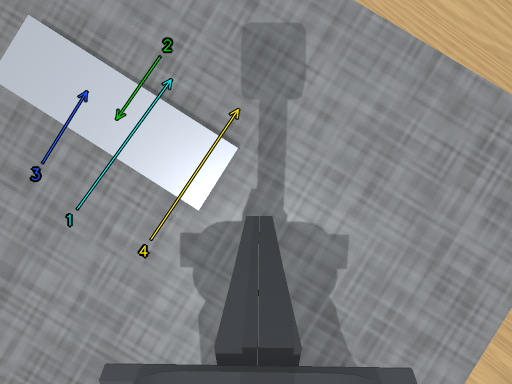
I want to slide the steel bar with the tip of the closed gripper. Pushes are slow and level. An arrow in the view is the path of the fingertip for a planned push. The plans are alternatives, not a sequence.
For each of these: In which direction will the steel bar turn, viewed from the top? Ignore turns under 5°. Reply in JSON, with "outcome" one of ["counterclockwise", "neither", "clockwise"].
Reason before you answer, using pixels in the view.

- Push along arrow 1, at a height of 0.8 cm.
Center of mass: [119, 115]
Path: [77, 208] to [170, 79]
Looking along the push, its line passes 1.3 cm right of the center of mass.
Pushing on the right turns it counterclockwise.
Answer: {"outcome": "counterclockwise"}

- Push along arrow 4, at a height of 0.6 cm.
Center of mass: [119, 115]
Path: [151, 239] to [238, 109]
Looking along the push, its line passes 5.9 cm right of the center of mass.
Pushing on the right turns it counterclockwise.
Answer: {"outcome": "counterclockwise"}
